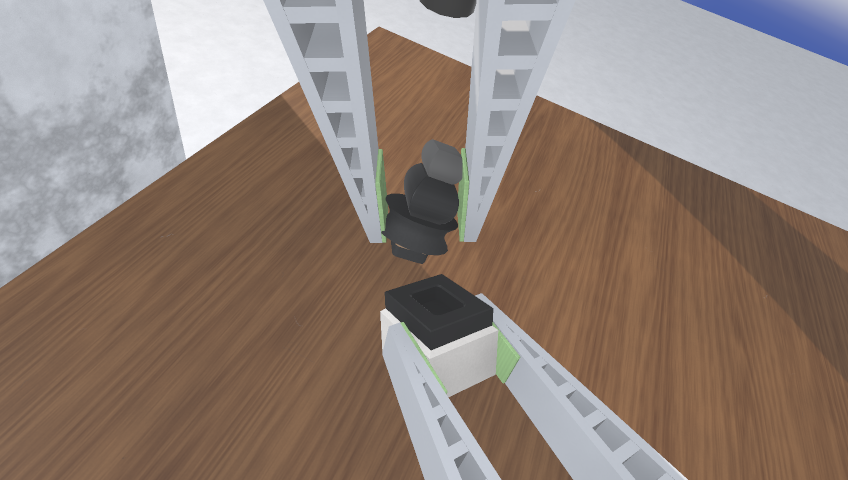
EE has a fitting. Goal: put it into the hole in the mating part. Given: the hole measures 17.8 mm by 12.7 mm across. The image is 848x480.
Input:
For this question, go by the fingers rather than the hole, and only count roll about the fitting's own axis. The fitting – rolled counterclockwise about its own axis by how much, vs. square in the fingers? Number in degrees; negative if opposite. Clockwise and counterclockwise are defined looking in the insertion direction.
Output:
+7
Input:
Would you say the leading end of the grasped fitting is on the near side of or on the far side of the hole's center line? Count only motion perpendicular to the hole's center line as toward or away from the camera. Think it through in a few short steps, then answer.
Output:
Tip at (406, 250), hole at (437, 298)
Gap along the axis ≈ 15.1 mm
Pushed straight in, it lands at (407, 286)
Its miss has a component of 12.9 px to the far side
Scale that way ≈ 1.35 px/mm
Offset = 12.9 / 1.35 = 9.6 mm
Final answer: Far side
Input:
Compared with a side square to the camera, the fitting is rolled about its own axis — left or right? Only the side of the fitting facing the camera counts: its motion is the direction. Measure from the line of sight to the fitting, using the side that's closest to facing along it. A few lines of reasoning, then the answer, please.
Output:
Across its tip, its midline runs from (391, 245) to (421, 254)
Square to the camera, that would run from (391, 244) to (421, 256)
So it's rolled about 14° right
Final answer: Right
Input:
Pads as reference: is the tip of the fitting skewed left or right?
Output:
Left
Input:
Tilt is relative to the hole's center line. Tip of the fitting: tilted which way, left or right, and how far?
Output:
22° to the left
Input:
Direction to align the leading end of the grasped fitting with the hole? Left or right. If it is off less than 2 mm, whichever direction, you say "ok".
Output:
Right
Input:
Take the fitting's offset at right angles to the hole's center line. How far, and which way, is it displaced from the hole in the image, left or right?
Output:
10.9 mm left
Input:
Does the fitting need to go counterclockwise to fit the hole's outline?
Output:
Yes
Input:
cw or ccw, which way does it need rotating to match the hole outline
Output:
ccw
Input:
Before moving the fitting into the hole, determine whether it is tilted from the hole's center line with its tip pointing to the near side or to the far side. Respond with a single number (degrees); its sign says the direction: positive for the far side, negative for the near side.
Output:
-1
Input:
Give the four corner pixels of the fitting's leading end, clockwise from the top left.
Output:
(390, 236), (419, 245), (423, 264), (392, 255)
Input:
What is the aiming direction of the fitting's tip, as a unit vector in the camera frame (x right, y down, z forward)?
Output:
[-0.36, 0.87, 0.33]
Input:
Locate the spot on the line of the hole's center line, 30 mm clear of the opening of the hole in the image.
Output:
(437, 220)
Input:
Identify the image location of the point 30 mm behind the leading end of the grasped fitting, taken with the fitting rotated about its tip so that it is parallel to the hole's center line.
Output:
(404, 169)
